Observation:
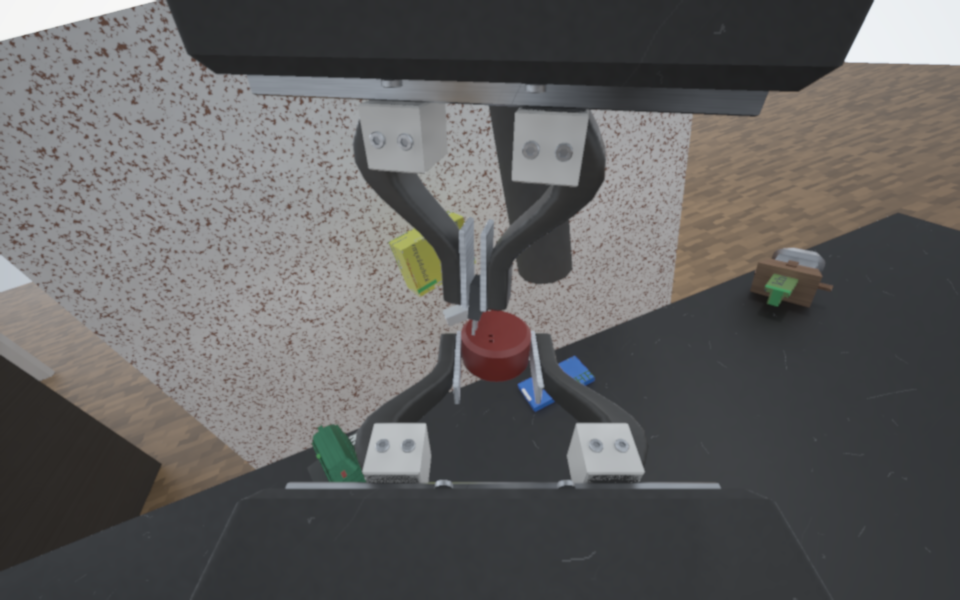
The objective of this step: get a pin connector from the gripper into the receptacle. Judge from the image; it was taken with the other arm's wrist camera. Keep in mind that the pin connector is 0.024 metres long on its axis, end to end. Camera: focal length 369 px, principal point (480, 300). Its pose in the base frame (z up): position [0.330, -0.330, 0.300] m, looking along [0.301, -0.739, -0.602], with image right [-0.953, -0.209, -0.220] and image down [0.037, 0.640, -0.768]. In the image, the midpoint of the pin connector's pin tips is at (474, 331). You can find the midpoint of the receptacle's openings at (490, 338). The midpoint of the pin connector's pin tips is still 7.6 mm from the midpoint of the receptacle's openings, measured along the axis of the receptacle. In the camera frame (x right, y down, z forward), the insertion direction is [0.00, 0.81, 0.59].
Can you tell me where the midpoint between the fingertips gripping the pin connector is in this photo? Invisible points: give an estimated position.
(477, 301)
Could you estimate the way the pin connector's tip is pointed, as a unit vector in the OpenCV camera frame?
[-0.07, 0.83, 0.56]
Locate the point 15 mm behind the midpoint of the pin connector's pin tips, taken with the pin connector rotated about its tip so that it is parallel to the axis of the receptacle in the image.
(474, 300)
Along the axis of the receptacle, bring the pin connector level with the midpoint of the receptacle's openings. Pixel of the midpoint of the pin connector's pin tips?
(474, 345)
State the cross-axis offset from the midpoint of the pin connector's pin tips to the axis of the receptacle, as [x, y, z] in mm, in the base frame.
[-5.3, -5.9, -1.6]
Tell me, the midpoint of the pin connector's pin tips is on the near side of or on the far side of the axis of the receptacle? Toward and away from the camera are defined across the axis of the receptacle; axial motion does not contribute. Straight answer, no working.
Near side
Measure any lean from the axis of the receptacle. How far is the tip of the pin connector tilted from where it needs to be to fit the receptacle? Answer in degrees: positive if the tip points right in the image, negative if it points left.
-4°
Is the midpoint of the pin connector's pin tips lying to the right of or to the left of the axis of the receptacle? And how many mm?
6.6 mm left
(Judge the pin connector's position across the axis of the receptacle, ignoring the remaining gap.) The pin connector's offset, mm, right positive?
-6.6 mm
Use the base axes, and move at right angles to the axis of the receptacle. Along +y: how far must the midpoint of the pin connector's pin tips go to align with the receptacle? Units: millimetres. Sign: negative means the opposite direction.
-5.9
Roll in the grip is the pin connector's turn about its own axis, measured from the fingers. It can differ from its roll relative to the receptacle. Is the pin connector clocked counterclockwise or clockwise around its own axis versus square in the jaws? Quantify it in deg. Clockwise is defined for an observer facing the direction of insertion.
Unclear from this view: somewhere between 11° clockwise and 21° counterclockwise. A closer look or another angle would help.
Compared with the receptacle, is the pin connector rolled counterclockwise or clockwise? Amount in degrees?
Unclear from this view: somewhere between 25° clockwise and 7° counterclockwise. I'd look again from closer, or from another side.
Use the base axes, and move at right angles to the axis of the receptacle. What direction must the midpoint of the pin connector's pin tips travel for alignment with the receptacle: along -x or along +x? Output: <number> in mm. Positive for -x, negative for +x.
5.3
